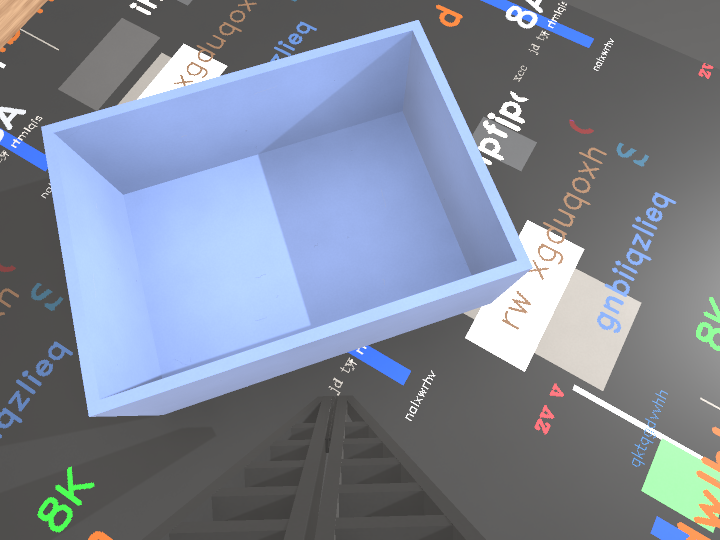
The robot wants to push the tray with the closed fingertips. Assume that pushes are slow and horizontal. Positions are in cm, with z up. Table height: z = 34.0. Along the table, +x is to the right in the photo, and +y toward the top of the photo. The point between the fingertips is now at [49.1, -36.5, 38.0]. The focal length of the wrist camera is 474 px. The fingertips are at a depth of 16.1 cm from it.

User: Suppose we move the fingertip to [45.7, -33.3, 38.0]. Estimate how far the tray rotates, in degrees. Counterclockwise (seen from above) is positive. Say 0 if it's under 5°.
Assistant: -15

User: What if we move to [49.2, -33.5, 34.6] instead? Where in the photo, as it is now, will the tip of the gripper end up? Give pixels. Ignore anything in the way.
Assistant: [343, 329]

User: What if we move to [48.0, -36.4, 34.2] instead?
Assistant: [314, 400]
